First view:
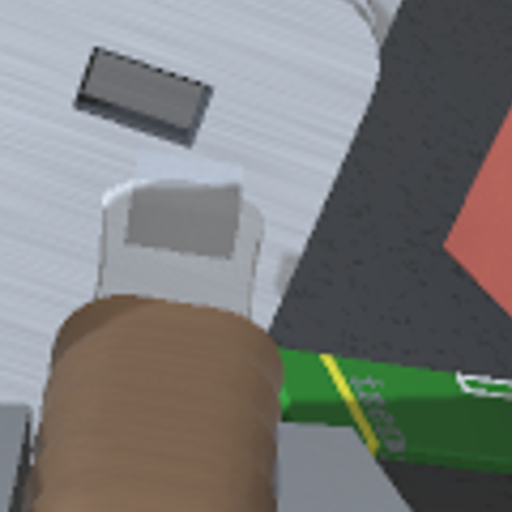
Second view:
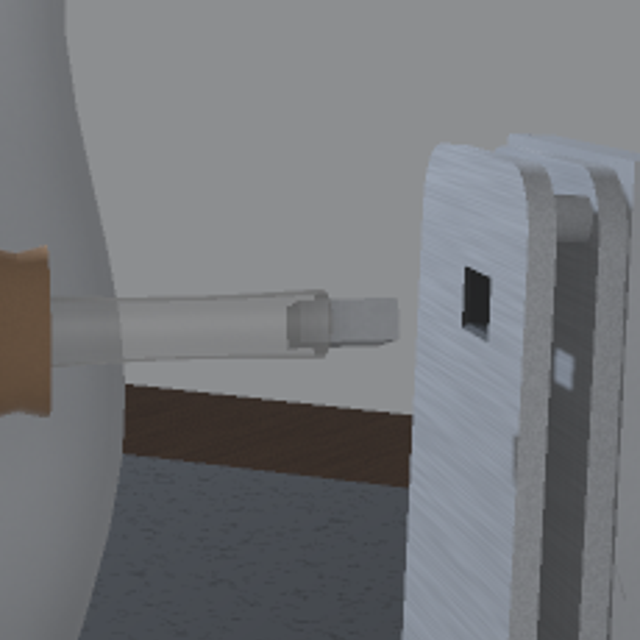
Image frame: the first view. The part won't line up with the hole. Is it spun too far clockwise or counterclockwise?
It's spun 11° too far counterclockwise.

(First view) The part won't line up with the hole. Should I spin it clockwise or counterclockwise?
Spin it 11° clockwise.

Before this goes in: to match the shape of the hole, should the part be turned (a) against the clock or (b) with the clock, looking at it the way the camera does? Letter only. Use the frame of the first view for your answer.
b

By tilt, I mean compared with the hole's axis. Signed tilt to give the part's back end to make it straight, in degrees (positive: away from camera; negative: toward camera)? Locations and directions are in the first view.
-3°

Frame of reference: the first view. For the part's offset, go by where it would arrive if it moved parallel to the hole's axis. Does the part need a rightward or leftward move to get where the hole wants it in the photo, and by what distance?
Leftward, 5.0 mm

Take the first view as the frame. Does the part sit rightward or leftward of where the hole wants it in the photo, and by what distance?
Rightward, 5.0 mm

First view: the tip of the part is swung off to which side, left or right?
right

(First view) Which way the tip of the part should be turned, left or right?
It should be turned to the left.

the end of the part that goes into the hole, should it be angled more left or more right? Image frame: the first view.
left

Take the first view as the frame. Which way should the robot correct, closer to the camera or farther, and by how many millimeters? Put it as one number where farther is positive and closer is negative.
-3.0 mm

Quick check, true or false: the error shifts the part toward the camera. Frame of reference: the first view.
False
